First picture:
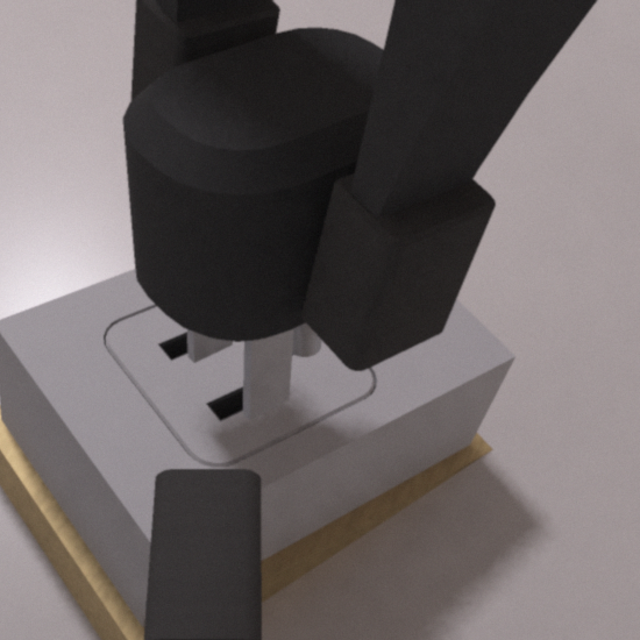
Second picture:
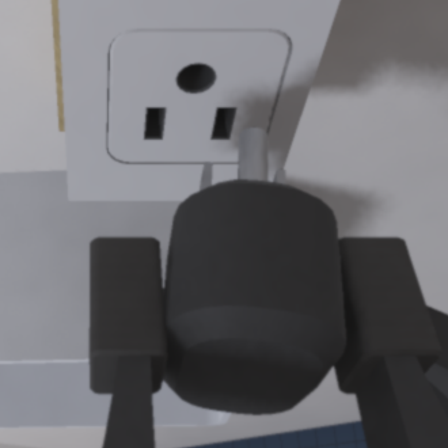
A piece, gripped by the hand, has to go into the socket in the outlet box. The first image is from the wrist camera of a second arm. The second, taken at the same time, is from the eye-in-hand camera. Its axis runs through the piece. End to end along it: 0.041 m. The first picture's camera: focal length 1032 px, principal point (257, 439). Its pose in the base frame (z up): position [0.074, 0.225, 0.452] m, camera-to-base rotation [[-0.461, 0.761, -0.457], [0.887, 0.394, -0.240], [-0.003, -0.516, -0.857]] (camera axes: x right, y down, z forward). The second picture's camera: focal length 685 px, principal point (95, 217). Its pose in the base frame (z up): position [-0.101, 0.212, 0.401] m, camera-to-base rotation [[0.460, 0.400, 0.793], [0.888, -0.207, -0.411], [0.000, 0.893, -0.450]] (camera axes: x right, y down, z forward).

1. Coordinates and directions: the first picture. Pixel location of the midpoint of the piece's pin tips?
(268, 364)

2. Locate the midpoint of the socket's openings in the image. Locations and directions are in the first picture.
(241, 358)

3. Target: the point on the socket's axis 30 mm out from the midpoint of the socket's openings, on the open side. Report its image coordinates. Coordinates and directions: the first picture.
(272, 199)

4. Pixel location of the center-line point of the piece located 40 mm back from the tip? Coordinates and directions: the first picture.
(280, 92)

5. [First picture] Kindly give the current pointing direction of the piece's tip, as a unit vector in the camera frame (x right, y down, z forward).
[-0.02, 0.66, 0.75]

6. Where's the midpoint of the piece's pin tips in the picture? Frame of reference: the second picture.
(246, 157)

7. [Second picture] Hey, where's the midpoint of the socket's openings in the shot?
(192, 103)

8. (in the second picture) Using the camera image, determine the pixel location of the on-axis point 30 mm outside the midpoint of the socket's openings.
(208, 241)

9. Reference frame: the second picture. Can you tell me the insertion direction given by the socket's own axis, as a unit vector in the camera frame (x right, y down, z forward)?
[0.00, -0.80, 0.60]

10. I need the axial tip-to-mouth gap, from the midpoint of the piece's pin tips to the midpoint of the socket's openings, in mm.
9.7 mm

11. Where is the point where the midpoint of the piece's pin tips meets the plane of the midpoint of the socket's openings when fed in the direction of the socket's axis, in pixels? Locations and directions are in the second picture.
(239, 117)

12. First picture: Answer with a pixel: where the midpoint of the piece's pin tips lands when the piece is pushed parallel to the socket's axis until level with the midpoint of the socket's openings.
(258, 409)

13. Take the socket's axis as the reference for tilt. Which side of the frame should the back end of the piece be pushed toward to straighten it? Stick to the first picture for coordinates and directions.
Right

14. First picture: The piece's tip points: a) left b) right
b

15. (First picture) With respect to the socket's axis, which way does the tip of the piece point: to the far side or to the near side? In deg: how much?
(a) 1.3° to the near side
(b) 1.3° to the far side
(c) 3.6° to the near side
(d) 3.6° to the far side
c

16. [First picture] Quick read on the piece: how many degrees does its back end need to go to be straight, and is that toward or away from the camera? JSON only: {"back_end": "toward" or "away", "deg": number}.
{"back_end": "toward", "deg": 3.6}

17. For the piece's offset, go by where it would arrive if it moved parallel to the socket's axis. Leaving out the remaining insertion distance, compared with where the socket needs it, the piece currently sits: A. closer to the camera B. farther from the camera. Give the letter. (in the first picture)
A

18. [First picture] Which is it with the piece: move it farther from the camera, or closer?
Move it farther from the camera, 8.8 mm.

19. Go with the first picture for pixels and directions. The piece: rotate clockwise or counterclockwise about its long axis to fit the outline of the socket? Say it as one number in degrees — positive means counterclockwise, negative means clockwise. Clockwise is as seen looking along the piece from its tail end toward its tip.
0.0
